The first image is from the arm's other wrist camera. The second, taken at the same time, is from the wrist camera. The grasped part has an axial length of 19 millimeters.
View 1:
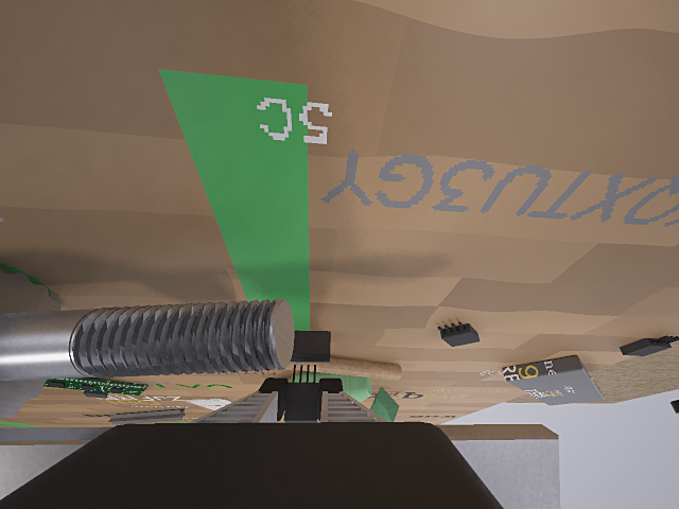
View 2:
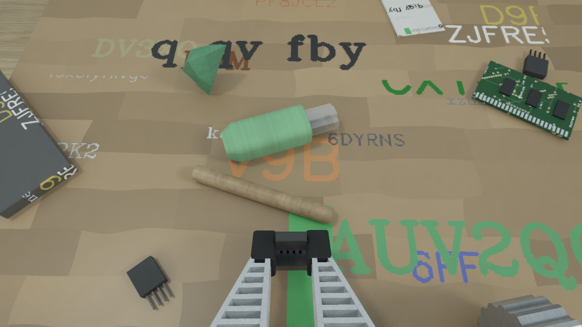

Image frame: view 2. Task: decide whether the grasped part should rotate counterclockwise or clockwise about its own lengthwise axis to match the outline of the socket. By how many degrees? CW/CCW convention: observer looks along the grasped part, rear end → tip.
0°
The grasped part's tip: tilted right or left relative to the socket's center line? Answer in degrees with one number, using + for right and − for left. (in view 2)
0
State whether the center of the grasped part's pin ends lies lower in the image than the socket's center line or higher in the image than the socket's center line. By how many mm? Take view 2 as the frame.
0 mm
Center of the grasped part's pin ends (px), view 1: (305, 364)
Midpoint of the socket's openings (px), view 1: (305, 357)
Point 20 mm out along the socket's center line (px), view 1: (301, 415)
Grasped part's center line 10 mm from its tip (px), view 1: (302, 393)
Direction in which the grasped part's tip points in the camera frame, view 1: [-0.01, -0.83, 0.55]
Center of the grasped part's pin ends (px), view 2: (290, 250)
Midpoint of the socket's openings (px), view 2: (290, 252)
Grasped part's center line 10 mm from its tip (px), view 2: (290, 243)
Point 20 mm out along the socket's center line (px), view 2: (290, 238)
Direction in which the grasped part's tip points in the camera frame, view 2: [-0.01, 0.47, 0.88]
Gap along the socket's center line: 3 mm
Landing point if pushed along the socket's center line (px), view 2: (290, 251)
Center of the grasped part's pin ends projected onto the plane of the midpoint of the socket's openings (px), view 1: (305, 357)
